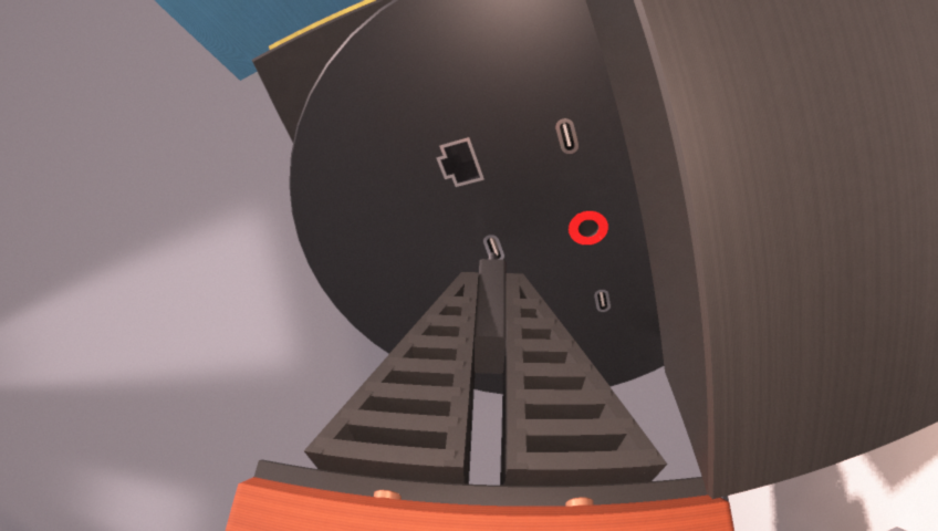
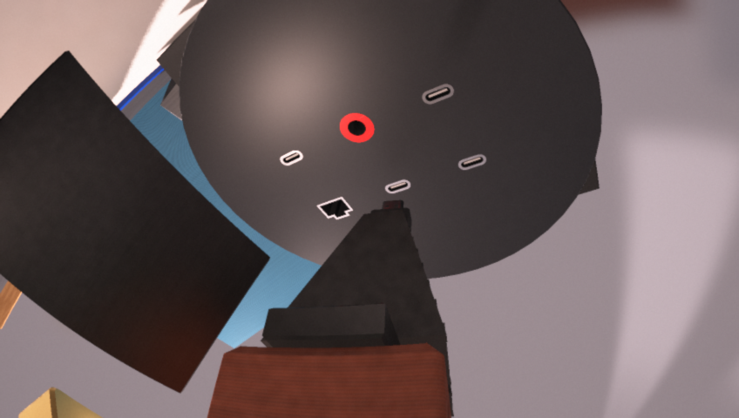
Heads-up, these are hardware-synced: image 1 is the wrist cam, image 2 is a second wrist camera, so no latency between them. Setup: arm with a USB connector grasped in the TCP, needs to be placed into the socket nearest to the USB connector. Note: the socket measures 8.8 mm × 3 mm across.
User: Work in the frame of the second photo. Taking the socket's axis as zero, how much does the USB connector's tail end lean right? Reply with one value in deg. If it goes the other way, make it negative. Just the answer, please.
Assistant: 0
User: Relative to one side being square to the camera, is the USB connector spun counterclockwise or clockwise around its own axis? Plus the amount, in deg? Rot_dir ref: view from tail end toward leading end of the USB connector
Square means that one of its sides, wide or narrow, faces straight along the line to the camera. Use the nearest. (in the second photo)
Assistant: 16° counterclockwise
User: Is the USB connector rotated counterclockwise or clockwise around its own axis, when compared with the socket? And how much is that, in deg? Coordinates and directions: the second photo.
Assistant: 18° clockwise
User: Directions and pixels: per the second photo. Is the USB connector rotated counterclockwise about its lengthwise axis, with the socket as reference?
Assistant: No
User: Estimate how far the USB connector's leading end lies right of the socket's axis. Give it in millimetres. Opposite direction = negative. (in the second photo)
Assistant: -1.0
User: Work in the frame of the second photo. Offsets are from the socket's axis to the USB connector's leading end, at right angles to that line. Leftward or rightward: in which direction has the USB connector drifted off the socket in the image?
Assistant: Leftward
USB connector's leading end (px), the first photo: (492, 262)
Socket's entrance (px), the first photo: (493, 248)
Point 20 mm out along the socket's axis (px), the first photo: (490, 289)
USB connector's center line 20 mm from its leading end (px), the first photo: (491, 308)
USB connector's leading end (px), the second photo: (393, 202)
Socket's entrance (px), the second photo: (397, 186)
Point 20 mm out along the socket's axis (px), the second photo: (392, 223)
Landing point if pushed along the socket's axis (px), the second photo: (395, 186)
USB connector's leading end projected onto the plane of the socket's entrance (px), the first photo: (494, 246)
